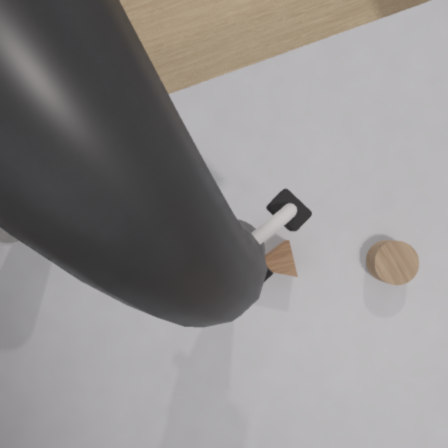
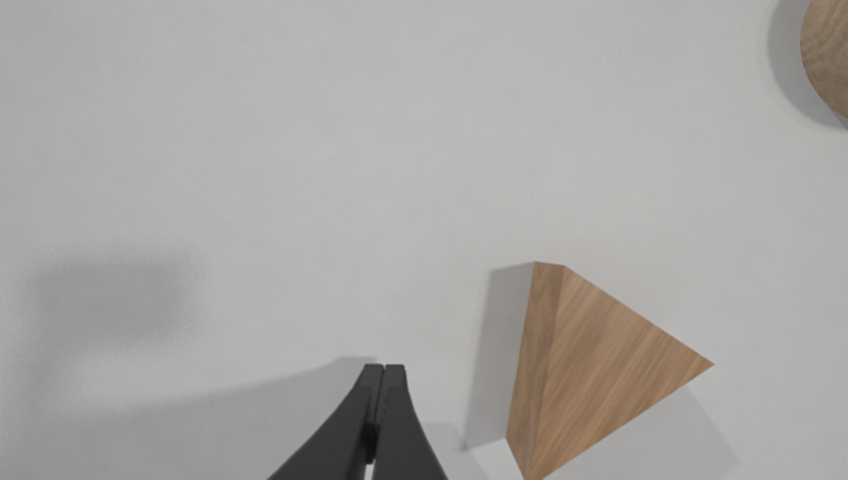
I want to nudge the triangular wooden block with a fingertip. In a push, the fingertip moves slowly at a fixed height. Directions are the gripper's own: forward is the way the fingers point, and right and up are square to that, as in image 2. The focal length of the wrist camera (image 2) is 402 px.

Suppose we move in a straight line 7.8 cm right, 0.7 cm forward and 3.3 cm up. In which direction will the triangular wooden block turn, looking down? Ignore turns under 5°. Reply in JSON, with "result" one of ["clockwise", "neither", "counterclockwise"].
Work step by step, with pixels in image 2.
The push goes from (384, 380) to (620, 282).
In image 2, it goes mostly right.
The center of mass is at (581, 357).
The push's line passes above the center of mass.
Pushing right, above the center of mass, turns it clockwise.
Answer: {"result": "clockwise"}
